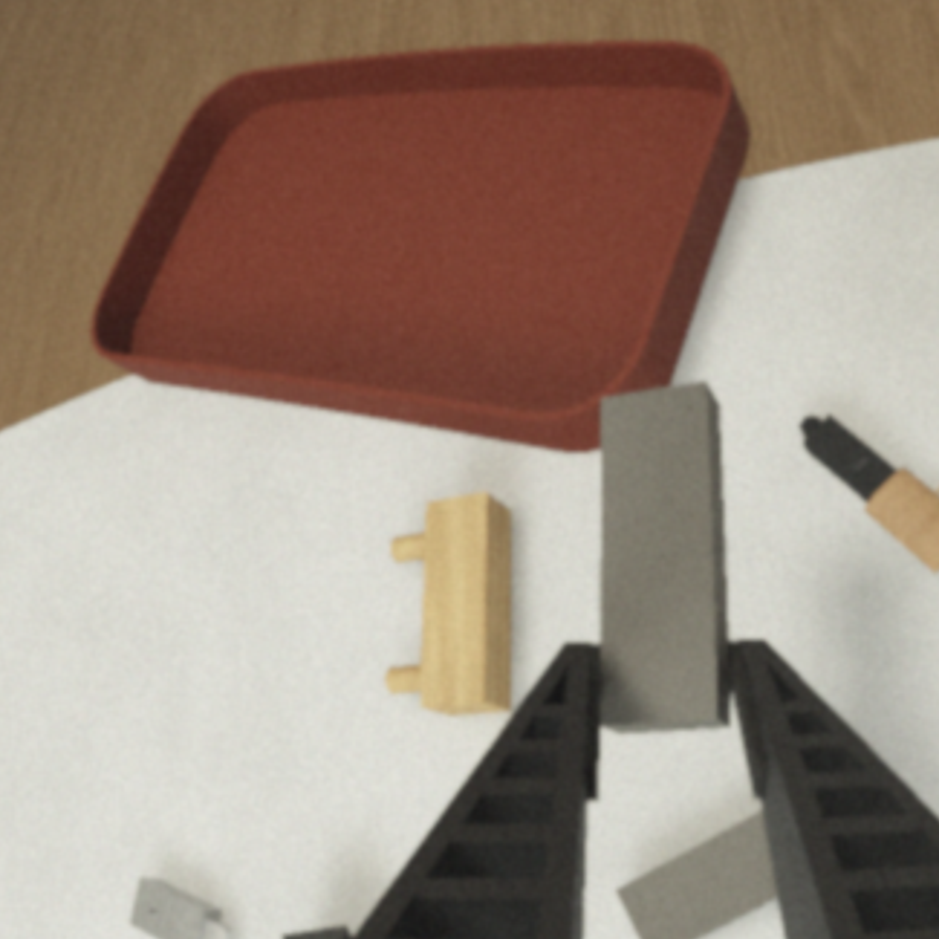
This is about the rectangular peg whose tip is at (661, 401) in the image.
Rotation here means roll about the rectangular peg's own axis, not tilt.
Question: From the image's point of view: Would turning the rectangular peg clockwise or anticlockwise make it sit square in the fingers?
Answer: clockwise
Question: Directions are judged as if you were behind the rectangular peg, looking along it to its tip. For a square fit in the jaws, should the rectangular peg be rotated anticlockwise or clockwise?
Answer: clockwise
